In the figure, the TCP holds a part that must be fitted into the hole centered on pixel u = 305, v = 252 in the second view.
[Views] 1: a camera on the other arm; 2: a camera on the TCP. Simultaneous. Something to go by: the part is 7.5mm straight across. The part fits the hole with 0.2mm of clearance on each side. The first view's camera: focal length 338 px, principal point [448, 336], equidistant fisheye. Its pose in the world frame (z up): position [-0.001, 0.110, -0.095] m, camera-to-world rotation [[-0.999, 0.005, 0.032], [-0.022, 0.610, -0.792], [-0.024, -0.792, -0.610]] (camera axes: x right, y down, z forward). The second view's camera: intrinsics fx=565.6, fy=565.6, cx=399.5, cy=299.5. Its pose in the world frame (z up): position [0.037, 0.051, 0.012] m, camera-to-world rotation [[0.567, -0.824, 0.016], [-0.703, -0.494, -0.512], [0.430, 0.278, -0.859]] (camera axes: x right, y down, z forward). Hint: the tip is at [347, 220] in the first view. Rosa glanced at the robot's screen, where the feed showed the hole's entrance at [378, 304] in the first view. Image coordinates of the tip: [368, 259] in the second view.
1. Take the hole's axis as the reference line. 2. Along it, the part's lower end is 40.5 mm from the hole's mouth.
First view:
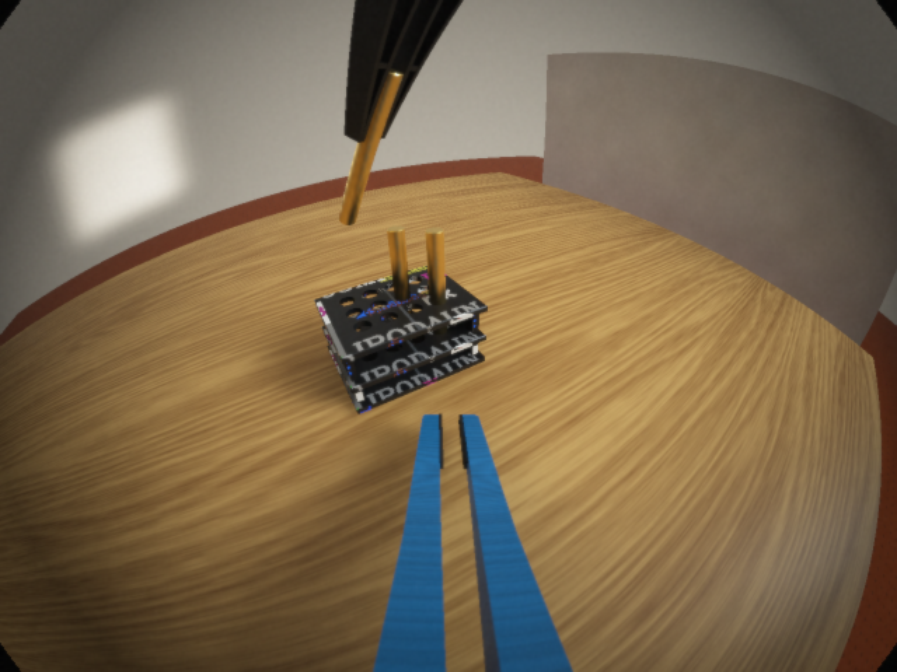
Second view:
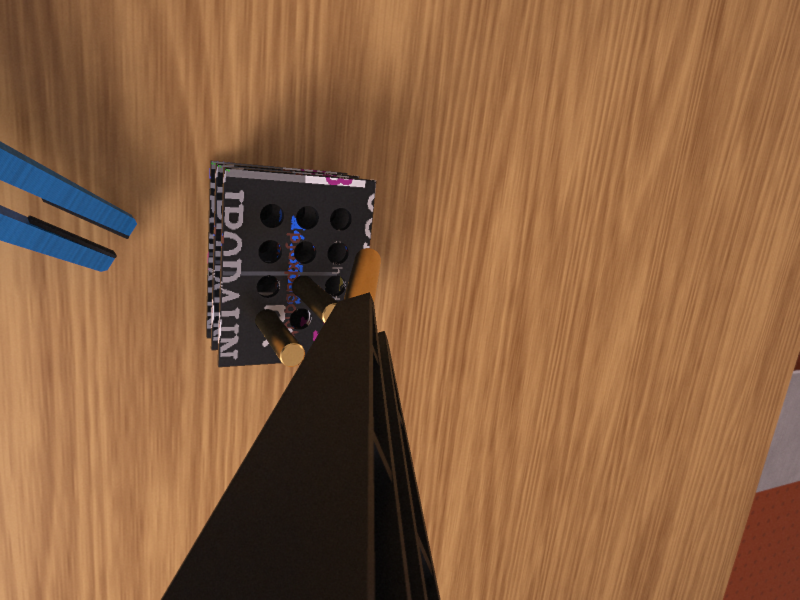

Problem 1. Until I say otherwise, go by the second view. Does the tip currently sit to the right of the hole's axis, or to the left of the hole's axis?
Right
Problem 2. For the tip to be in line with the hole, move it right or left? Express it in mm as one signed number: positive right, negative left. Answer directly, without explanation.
-7.0
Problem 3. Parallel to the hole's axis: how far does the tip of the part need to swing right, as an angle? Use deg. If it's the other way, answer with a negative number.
-27
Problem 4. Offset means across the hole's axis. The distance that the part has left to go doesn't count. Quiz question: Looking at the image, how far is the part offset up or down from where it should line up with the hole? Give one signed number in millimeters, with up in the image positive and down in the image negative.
+5.7 mm
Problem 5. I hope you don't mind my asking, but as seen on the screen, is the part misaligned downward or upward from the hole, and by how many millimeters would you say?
Upward, 5.7 mm
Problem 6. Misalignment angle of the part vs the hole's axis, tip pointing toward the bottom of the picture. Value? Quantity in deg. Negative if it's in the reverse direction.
-9
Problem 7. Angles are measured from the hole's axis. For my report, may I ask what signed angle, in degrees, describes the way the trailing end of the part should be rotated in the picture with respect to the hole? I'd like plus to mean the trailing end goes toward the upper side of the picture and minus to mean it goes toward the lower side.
+9°
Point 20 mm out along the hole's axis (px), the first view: [372, 265]
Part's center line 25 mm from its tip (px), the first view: [360, 168]
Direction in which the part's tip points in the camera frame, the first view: [-0.38, 0.54, 0.75]
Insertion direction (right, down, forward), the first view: [0.02, 0.79, 0.61]
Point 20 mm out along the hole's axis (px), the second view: [323, 265]
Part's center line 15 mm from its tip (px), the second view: [363, 282]
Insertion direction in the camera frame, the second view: [-0.43, -0.28, 0.86]
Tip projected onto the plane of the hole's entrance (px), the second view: [323, 234]
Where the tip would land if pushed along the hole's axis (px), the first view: [361, 302]
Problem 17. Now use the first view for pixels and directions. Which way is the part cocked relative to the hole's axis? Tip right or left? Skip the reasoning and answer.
Left
